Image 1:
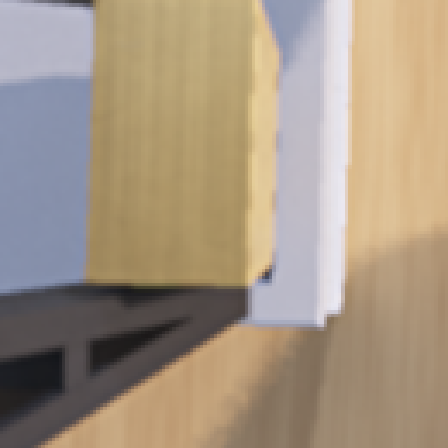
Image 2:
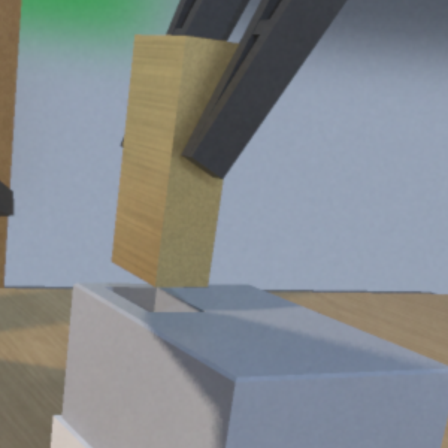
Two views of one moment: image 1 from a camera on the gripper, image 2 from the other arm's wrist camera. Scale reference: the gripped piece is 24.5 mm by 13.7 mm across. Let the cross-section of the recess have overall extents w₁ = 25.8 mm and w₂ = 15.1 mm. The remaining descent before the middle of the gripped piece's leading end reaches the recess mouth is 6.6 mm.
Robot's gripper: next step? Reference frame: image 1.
Tilt the gripped piece's tail end 2.0 degrees down in the image, pivoting on its leading end. Move the gripped piece 1.0 mm left and 2.6 mm down in the image. Then push it straight in.
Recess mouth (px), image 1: x=213, y=176
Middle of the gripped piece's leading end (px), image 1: x=216, y=155
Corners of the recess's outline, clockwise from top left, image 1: x=153, y=68, x=278, y=72, x=272, y=284, x=147, y=281
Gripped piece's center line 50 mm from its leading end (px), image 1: x=174, y=139
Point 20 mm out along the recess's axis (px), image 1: x=197, y=180
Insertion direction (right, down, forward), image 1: [-0.06, 0.00, 1.00]
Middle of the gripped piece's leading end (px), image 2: x=157, y=274
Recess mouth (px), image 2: x=153, y=298
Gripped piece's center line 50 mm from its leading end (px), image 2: x=185, y=50
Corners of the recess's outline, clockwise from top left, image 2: x=103, y=286, x=156, y=287, x=206, y=311, x=149, y=312
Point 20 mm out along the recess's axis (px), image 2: x=162, y=216
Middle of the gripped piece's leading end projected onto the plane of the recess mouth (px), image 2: x=154, y=301
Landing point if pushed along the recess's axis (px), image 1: x=221, y=155
